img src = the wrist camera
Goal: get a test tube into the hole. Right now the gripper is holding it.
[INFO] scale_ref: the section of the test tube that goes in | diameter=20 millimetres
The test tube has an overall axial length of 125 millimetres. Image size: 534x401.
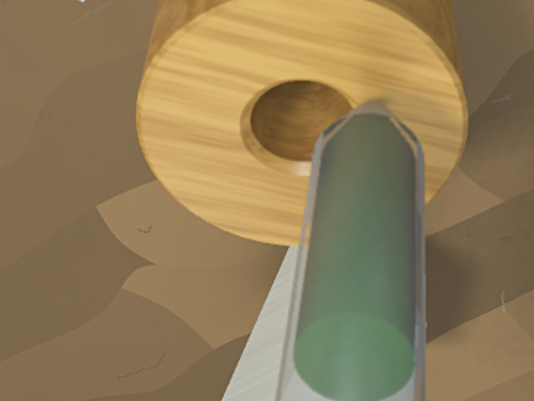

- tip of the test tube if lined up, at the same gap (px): (302, 130)
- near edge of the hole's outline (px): (301, 86)
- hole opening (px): (302, 128)

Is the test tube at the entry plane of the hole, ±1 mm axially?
yes
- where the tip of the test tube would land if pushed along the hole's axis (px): (372, 108)
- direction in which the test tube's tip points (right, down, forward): [0.08, -0.52, 0.85]

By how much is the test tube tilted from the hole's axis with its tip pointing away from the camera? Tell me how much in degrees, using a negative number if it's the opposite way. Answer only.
8.3
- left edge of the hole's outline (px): (249, 128)
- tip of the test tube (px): (372, 110)

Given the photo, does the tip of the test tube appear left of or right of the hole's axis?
right
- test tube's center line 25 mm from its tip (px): (366, 183)

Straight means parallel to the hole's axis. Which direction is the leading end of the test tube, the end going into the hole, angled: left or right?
right

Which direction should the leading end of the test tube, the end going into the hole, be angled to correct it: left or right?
left

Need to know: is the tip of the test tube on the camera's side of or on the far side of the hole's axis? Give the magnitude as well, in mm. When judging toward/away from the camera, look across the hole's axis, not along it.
4.9 mm to the camera's side

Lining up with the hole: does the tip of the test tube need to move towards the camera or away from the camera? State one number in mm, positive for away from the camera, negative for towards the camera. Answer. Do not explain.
4.9
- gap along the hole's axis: 0.5 mm
